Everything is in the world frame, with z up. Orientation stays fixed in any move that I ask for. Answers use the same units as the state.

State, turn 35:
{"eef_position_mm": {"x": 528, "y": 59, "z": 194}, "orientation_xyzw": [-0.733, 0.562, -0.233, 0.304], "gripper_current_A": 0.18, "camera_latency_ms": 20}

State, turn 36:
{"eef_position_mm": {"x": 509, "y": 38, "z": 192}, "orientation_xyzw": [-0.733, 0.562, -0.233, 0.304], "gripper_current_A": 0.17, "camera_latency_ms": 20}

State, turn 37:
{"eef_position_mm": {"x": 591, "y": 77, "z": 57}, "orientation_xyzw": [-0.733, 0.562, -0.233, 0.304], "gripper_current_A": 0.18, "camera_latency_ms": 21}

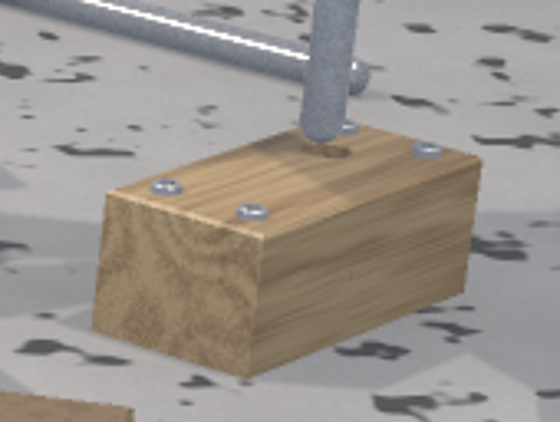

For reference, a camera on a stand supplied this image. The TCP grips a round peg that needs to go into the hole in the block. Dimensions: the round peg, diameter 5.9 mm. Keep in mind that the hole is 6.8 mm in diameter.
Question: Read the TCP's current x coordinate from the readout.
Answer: 591 mm
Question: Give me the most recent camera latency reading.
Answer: 21 ms
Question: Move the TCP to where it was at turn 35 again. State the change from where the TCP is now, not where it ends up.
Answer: {"x": -63, "y": -18, "z": 137}
